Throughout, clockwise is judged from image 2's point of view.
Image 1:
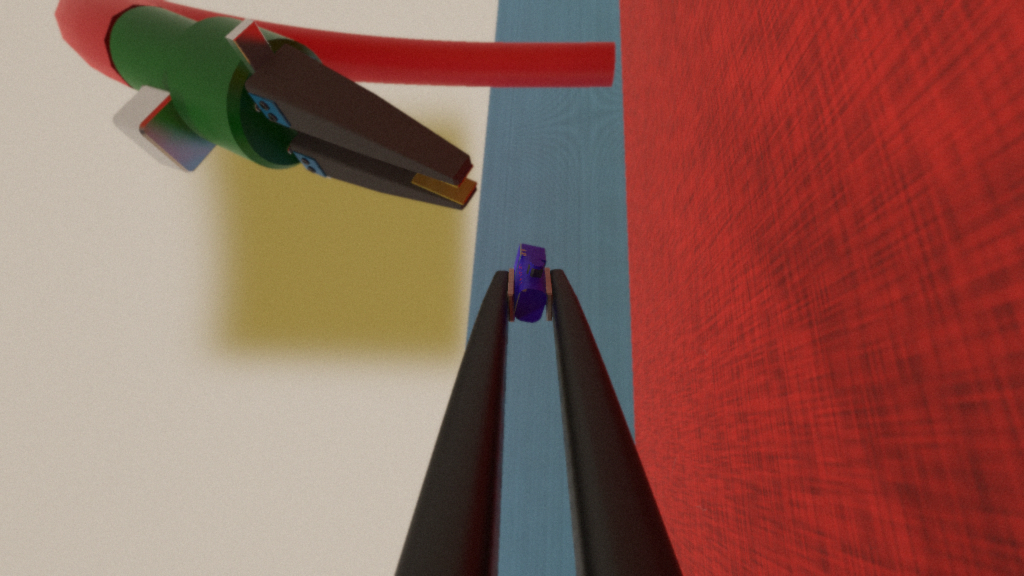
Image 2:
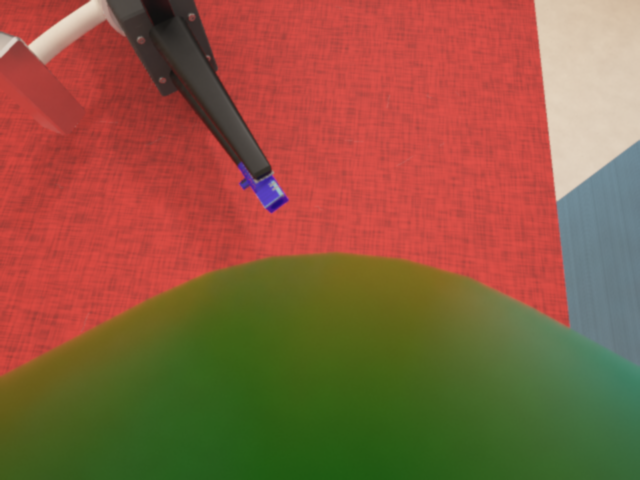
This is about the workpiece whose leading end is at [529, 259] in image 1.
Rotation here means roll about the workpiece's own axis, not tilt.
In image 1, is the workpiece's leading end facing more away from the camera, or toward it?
away
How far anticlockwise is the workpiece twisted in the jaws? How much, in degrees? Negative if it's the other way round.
15
